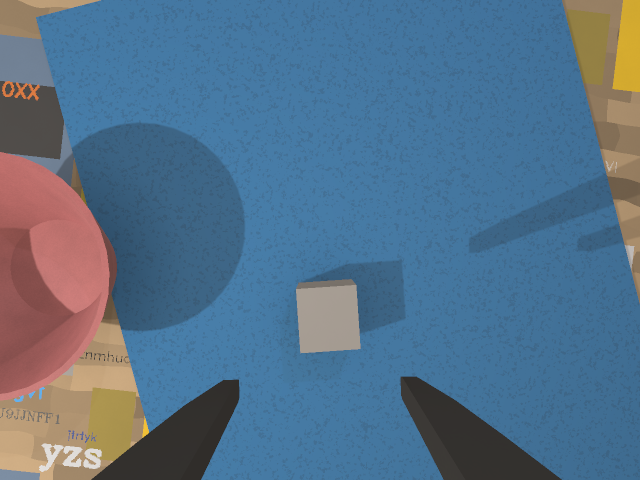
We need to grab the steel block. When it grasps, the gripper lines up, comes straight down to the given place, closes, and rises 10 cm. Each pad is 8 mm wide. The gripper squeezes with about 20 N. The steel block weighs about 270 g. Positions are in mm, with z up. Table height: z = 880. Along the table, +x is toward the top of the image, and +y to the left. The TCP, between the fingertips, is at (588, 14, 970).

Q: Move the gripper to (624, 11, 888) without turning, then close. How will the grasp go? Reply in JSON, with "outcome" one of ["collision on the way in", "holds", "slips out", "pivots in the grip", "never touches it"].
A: {"outcome": "never touches it"}

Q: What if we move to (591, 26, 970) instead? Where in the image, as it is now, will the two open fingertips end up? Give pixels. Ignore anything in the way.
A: (207, 381) and (369, 378)

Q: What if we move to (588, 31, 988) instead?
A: (167, 420) and (362, 416)

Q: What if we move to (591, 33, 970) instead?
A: (187, 382) and (349, 379)

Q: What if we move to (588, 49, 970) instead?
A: (146, 389) and (308, 385)

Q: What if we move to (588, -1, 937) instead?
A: (289, 352) and (412, 350)

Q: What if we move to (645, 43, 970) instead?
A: (160, 236) and (323, 234)

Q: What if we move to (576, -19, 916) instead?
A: (325, 361) and (432, 359)

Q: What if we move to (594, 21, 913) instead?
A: (254, 325) and (359, 323)
